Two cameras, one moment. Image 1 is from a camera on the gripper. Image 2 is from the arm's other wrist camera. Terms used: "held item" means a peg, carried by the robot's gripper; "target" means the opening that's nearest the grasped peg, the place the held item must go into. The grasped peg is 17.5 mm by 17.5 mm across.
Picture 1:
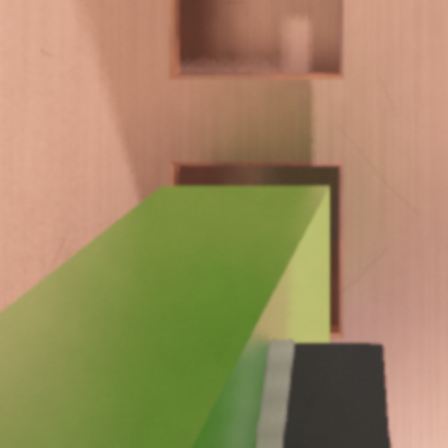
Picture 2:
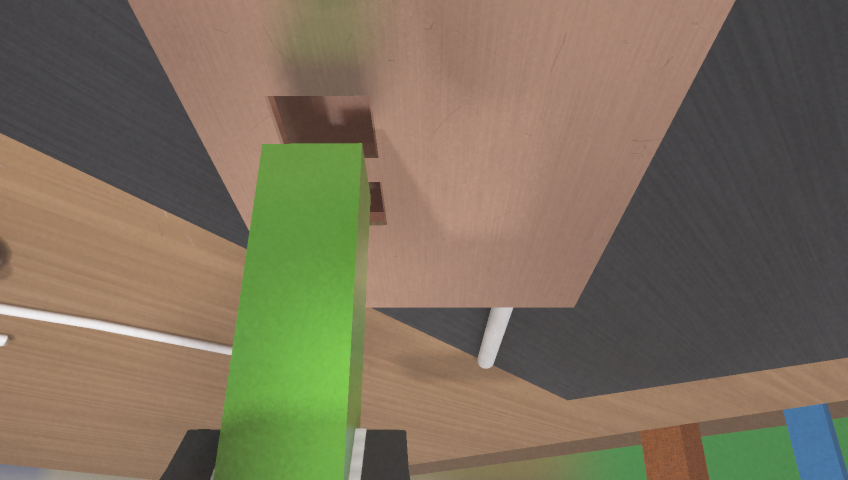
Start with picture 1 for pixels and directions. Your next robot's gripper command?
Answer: It's lined up and straight, so push it straight in.
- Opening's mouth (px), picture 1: (256, 250)
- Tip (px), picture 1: (245, 270)
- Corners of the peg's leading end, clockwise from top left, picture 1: (161, 185), (329, 186), (329, 356), (160, 355)
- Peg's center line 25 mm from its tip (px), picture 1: (204, 333)
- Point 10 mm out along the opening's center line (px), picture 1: (243, 269)
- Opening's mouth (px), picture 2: (325, 129)
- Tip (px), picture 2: (319, 171)
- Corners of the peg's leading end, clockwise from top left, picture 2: (262, 143), (362, 143), (370, 196), (282, 196)
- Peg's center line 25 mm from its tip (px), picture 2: (308, 295)
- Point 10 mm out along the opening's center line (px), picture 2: (321, 171)
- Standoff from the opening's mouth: 10.0 mm
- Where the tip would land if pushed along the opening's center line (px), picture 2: (324, 128)
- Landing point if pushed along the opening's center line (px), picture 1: (257, 251)
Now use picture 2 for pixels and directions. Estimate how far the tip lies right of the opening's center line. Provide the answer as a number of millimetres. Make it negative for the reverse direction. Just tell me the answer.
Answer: -0.2
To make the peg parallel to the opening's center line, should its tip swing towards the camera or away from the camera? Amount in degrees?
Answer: 0 deg
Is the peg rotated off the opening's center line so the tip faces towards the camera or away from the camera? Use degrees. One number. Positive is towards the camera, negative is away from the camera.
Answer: 0
